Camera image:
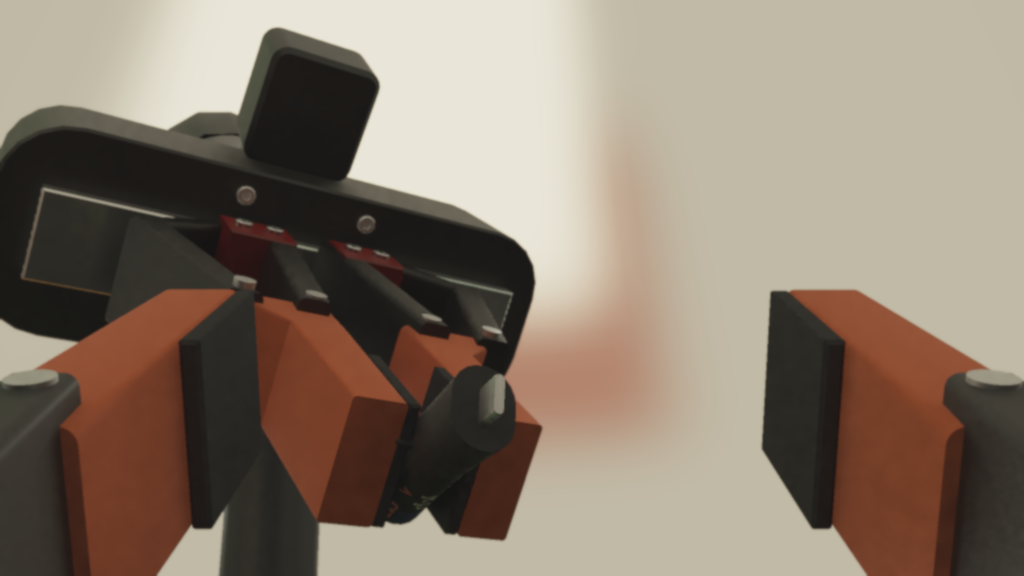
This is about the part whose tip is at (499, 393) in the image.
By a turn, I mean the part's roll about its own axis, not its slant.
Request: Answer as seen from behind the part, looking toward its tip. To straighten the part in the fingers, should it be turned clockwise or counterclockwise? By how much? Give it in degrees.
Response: 8 degrees clockwise
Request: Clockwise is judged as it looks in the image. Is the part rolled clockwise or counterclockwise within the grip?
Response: Clockwise
